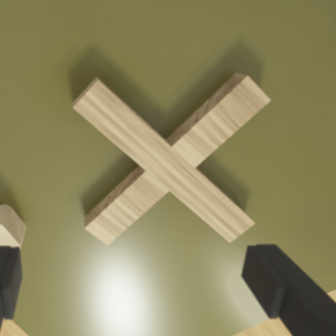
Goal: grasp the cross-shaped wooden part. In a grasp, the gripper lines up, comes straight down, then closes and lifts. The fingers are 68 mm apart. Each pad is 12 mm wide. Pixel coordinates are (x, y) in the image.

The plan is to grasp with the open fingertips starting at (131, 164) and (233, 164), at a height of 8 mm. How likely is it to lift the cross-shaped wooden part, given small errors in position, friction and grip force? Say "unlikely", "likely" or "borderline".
borderline
